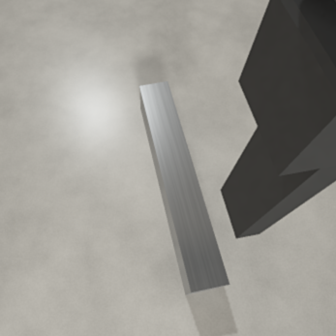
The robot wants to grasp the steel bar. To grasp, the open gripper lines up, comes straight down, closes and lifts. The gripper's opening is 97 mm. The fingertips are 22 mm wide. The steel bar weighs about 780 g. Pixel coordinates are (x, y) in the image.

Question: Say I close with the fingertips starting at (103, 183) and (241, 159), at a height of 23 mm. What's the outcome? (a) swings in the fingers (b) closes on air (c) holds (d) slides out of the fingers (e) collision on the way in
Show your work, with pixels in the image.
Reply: Way in: clear.
The fingers overlap it by 7 mm from their tips.
Width at the pads: 21 mm
Once gripped, the pads press on it head-on.
Weight: about 780 g
Center of mass: (175, 177), 2 mm horizontally from the middle of where it's gripped
The pads can hold that.
Answer: c
